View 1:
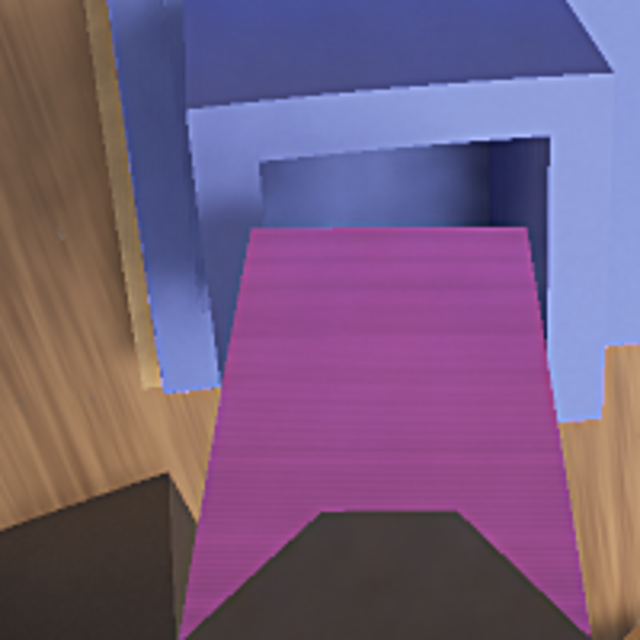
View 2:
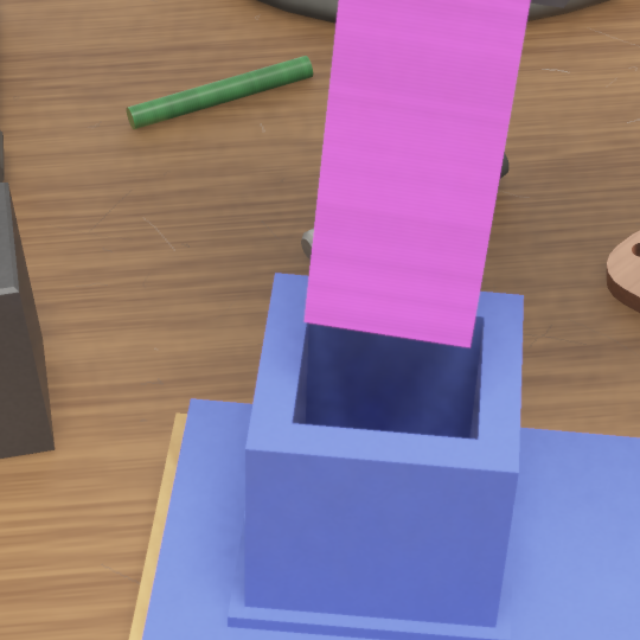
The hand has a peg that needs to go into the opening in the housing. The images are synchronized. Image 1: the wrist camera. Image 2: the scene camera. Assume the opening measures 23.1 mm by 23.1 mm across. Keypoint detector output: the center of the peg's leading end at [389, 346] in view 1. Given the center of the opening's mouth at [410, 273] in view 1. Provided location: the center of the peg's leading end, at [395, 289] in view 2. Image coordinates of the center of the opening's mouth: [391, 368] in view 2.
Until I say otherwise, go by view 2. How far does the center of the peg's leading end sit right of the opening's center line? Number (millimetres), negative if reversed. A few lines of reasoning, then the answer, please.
Tip at [395, 289], opening at [391, 368]
Gap along the axis ≈ 10.6 mm
Pushed straight in, it lands at [390, 351]
Its miss has a component of 2.1 px left
Scale that way ≈ 7.8 px/mm
Offset = 2.1 / 7.8 = 0.3 mm
=> -0.3
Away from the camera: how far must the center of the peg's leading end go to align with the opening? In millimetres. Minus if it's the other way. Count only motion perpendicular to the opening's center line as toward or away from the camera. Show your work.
View 2: tip at [395, 289], opening at [391, 368]
View 1: tip at [389, 346], opening at [410, 273]
Let g be the gap along the axis, d the offset away from view 2's camera, and s the offset to the right in view 2
s ≈ -0.3 mm
In view 2 it looks 9.9 mm out along the axis: 0.73 g + 0.68 d = 9.9
In view 1 it looks -3.1 mm across the axis (right is positive): -0.98 d + 0.18 s = -3.1
Solving: g = 10.7 mm, d = 3.1 mm
=> -3.1
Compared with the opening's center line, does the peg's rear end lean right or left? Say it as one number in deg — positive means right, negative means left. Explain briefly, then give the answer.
Tip at [395, 289]
30 mm back along its center line: [425, 73]
If it were straight, that would be at [410, 88]
The difference has a component of 14.0 px right
At about 8.73 px/mm, that's 14.0 / 8.73 = 1.6 mm
Its rear end leans asin(1.6 / 30) = 3° that way, so its tip points left
=> +3
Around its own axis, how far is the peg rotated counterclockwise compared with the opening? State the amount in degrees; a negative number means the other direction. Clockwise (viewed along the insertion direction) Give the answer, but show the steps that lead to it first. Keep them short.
Across its tip, its midline runs from [315, 276] to [475, 301]
Matched to the opening, that would run from [314, 278] to [475, 299]
So it's rolled about 2° clockwise
=> -2
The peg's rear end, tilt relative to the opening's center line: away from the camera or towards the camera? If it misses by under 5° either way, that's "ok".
away
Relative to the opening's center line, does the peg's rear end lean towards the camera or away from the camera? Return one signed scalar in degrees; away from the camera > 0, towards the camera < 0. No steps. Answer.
+7
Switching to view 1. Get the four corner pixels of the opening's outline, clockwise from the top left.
[258, 161], [549, 135], [546, 375], [282, 404]
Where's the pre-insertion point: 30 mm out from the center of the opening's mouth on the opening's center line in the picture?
[469, 488]
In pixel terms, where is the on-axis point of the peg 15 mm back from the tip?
[388, 451]
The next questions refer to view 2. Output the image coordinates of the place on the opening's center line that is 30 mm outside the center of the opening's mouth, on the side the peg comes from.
[406, 179]
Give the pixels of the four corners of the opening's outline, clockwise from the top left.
[309, 301], [484, 316], [478, 439], [291, 423]
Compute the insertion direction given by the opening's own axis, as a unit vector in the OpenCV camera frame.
[-0.08, 0.70, 0.71]
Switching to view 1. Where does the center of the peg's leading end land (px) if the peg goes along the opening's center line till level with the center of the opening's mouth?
[373, 280]
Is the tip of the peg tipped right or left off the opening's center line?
right
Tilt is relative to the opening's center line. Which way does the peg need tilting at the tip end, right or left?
Left
